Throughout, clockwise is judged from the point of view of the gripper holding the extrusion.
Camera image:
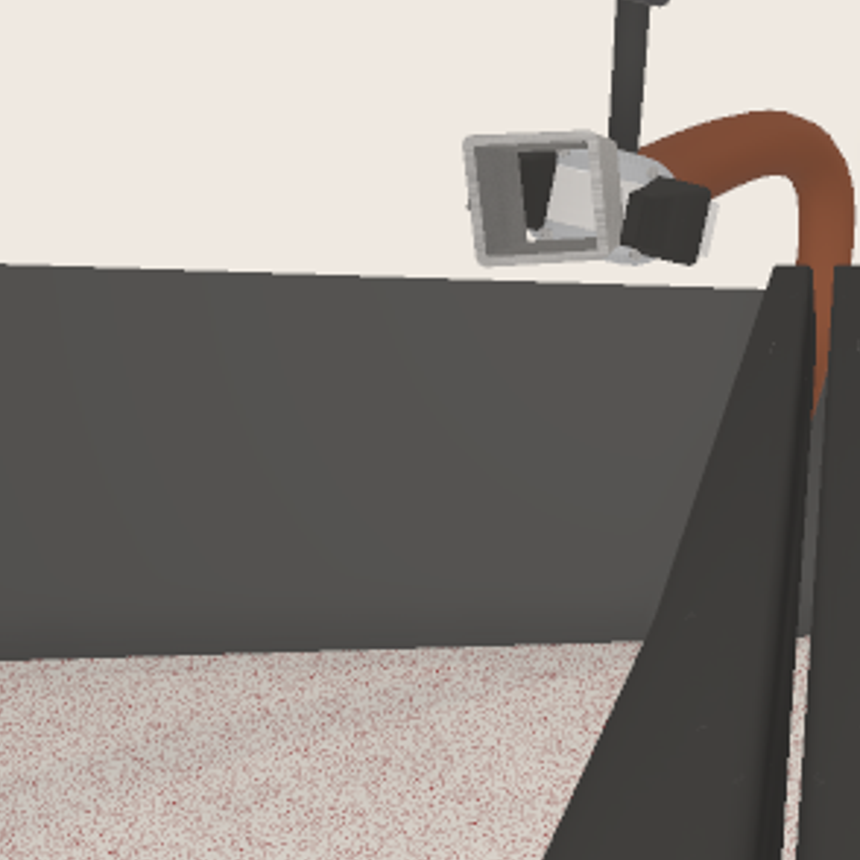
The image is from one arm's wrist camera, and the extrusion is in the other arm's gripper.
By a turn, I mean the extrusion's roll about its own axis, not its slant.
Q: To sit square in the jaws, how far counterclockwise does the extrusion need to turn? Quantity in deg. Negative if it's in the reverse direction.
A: 16.8
